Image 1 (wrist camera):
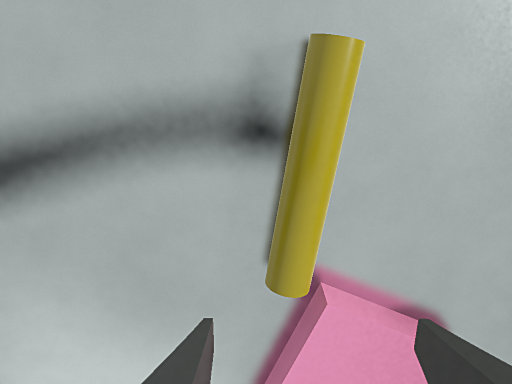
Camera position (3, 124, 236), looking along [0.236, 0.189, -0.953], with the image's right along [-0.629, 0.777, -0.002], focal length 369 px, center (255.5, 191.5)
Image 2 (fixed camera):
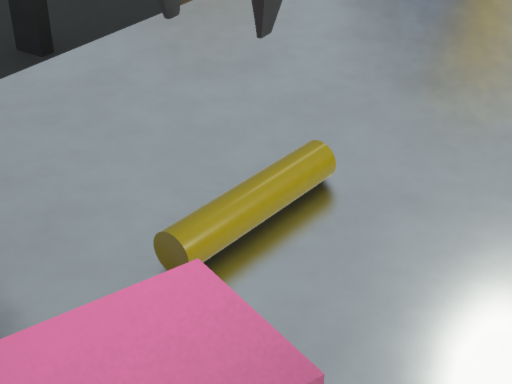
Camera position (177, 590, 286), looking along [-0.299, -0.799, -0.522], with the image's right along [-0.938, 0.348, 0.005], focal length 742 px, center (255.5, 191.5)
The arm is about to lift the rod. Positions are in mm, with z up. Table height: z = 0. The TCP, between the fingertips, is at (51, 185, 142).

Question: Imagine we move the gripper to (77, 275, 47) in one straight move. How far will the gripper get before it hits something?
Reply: All the way

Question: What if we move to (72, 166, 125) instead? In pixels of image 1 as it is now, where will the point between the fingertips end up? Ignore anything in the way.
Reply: (225, 313)

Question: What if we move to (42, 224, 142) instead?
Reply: (422, 380)
